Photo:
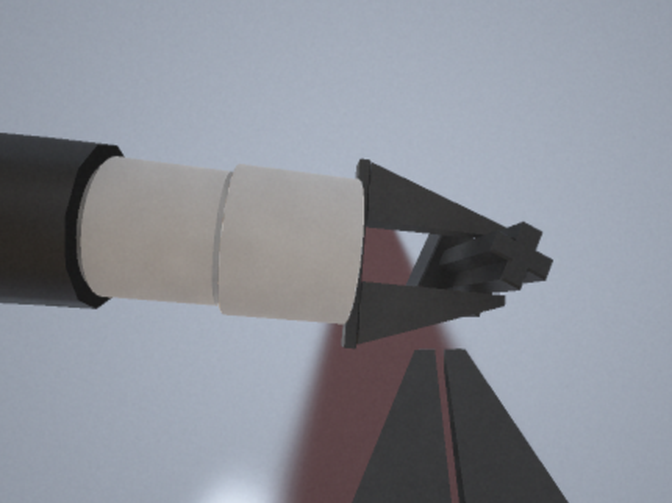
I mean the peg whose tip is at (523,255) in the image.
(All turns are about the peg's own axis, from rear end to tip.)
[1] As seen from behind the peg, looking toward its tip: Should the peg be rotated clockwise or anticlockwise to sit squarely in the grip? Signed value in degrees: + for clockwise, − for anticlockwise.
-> 21
